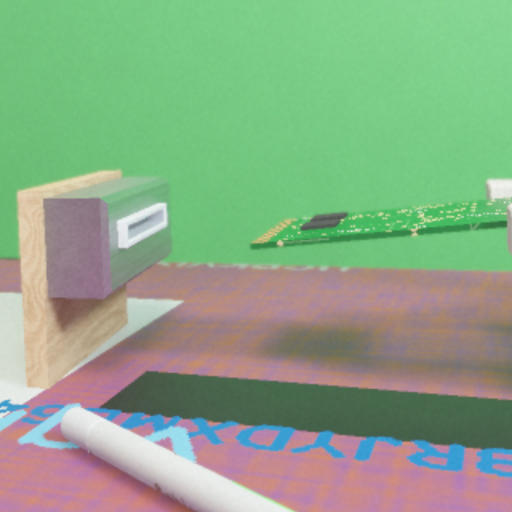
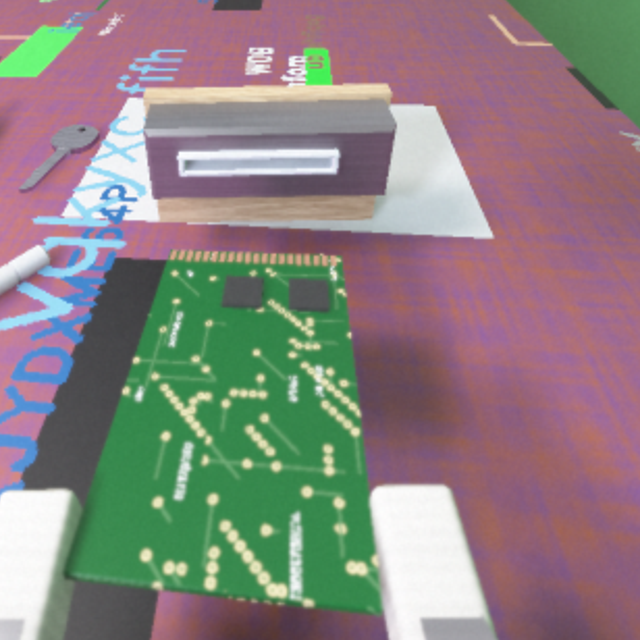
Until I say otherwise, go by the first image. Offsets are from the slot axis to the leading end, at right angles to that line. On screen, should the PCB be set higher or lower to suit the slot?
higher
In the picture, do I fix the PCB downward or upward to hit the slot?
Fix it upward in the picture.
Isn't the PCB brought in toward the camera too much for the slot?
Yes
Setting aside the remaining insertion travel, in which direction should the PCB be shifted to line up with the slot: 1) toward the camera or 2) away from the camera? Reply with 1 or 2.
2
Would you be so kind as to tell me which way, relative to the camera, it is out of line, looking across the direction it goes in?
Toward the camera
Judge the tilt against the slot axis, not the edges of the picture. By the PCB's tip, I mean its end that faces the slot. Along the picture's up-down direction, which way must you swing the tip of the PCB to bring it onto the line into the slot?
Upward
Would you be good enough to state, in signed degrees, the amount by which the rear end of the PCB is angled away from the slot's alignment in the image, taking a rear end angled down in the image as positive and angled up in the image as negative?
-5°
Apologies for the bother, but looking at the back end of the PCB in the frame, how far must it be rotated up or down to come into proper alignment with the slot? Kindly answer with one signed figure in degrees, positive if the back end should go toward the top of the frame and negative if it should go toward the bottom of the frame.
-5°
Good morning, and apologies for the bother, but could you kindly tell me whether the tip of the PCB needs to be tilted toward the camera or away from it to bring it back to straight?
Toward
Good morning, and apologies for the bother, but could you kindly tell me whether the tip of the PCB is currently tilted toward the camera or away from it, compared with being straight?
Away
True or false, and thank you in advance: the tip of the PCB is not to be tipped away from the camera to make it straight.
True
